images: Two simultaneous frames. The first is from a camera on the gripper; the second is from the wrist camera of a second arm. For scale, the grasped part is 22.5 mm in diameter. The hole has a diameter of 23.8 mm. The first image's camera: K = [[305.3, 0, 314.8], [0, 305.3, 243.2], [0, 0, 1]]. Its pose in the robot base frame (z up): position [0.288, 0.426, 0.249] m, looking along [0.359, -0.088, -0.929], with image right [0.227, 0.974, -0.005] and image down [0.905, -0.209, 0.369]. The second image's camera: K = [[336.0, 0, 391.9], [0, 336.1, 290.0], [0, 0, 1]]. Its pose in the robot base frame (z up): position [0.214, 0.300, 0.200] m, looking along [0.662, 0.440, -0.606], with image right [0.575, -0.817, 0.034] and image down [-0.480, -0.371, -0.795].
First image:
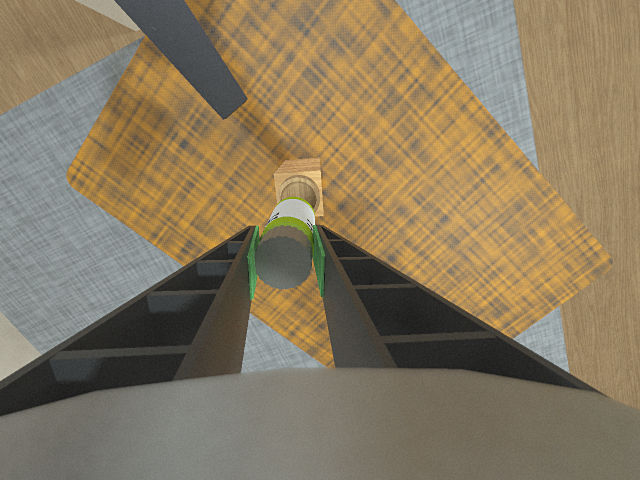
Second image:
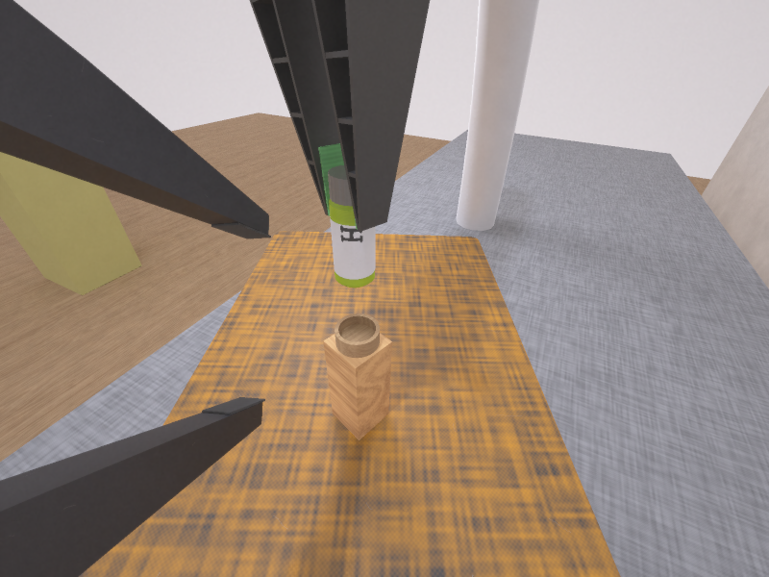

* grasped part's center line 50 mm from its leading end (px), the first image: (285, 253)
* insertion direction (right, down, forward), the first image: [0.00, -0.37, 0.93]
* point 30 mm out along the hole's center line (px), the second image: (355, 291)
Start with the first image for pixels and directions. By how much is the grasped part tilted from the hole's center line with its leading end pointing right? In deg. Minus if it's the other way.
0
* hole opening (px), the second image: (357, 328)
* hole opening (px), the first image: (298, 199)
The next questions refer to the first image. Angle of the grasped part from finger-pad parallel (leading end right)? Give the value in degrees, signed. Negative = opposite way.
6
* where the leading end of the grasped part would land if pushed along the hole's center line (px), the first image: (298, 199)
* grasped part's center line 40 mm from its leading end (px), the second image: (352, 211)
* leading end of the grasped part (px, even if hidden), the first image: (294, 216)
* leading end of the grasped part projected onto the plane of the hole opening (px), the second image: (357, 328)
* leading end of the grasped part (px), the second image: (355, 278)
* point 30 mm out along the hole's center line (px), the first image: (295, 211)
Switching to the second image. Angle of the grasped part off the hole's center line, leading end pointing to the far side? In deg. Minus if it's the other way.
0
